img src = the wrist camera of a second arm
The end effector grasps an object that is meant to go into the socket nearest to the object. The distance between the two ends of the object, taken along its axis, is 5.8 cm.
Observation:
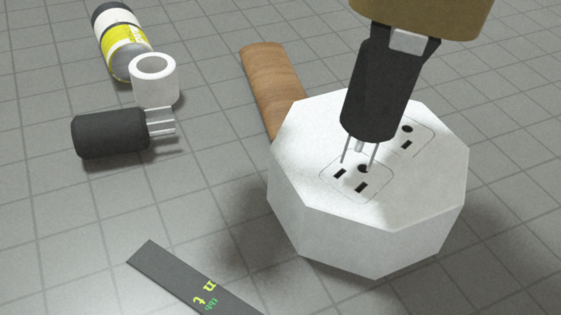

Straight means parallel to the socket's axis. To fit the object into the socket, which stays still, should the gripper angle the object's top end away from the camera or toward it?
Angle the top end 9 degrees toward the camera.

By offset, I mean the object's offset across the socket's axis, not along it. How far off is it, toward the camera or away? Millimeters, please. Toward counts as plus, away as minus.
-1.4 mm

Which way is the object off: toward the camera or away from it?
Away from the camera, 1.4 mm.

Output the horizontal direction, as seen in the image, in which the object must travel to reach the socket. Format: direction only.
right

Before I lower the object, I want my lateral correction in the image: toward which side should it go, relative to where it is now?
The right.

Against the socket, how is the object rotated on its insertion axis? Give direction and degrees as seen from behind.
Anticlockwise 28°

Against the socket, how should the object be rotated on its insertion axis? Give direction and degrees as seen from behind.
Clockwise 28°

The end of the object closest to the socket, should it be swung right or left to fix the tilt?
It should be swung right.
